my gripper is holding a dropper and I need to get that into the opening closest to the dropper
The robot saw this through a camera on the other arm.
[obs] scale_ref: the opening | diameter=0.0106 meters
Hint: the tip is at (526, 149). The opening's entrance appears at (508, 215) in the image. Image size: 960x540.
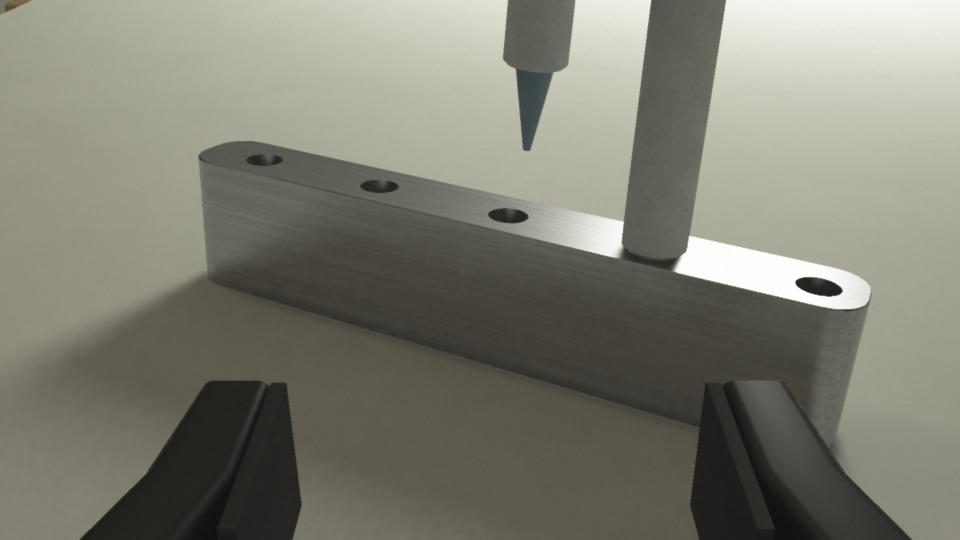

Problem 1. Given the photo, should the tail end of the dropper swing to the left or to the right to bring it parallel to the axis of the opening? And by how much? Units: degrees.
left, 1 degree
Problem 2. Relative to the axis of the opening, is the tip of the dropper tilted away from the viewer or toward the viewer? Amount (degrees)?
away, 1 degree
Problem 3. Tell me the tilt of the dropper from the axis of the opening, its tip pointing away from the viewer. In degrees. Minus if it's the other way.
+1
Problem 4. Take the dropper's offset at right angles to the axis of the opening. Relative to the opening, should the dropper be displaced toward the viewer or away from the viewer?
Toward the viewer
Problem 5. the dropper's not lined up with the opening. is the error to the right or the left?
to the right
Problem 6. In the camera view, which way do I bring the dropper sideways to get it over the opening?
To the left
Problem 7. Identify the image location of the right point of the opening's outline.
(528, 217)
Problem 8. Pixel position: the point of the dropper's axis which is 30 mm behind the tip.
(538, 32)
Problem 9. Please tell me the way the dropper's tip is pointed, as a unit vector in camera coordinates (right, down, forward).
[-0.08, 0.90, 0.44]
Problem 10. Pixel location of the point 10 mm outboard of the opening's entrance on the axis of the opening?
(510, 179)
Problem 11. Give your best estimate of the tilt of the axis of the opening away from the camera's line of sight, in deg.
69 degrees
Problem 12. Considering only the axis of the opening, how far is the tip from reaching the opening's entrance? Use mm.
17 mm
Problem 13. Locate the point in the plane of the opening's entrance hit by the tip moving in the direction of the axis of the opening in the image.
(522, 211)
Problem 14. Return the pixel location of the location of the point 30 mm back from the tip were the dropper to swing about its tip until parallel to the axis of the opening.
(535, 31)
